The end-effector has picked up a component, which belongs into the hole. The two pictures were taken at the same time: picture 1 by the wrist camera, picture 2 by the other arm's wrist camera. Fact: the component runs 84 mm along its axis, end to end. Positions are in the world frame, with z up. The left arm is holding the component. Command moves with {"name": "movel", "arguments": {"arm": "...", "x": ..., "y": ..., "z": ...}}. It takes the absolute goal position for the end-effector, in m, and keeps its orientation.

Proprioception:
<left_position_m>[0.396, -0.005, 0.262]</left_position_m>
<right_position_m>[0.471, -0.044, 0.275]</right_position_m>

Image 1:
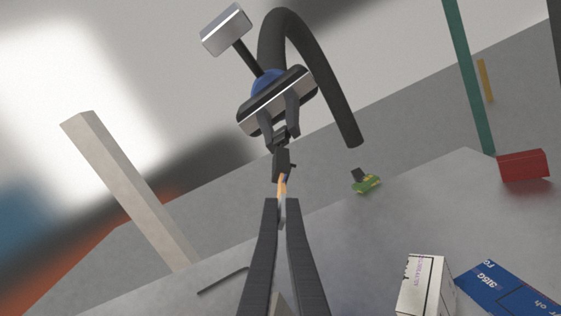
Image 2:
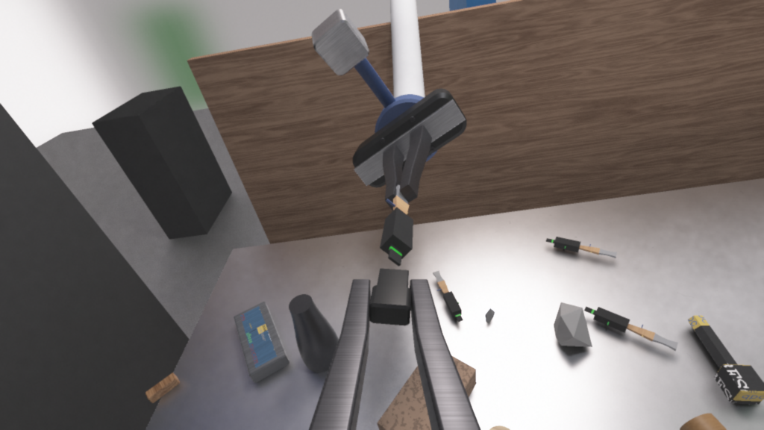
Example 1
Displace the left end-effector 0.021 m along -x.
{"name": "movel", "arguments": {"arm": "left", "x": 0.375, "y": -0.005, "z": 0.262}}
